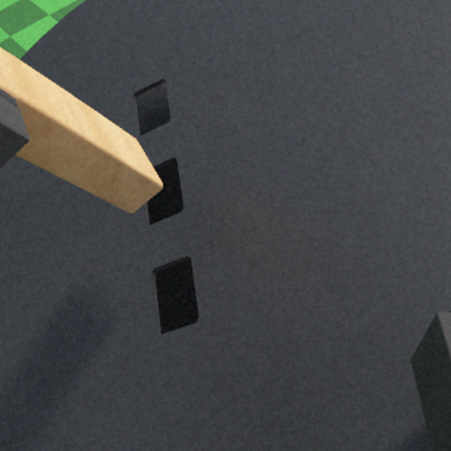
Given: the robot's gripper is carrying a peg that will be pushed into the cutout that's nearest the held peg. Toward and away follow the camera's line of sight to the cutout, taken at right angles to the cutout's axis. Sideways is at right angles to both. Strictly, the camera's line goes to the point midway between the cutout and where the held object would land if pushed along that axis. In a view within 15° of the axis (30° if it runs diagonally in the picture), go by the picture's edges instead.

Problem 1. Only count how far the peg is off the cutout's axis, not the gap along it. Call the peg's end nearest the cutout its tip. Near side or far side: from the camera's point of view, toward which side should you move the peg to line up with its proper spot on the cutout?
Far side
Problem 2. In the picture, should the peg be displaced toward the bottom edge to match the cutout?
No
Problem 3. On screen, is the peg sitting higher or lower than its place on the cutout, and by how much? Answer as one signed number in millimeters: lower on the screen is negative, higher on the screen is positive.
-1.5 mm
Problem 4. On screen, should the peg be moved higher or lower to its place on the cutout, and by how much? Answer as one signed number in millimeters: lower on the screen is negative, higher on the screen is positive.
+1.5 mm
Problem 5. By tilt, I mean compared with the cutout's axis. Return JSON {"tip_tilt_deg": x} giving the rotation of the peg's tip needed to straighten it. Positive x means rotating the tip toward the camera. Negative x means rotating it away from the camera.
{"tip_tilt_deg": 7}
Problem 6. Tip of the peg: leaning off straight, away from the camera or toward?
Away
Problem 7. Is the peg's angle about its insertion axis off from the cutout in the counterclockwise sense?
Yes.
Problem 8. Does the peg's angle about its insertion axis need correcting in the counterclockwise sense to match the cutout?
No.
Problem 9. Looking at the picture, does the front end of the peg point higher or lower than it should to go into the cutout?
higher
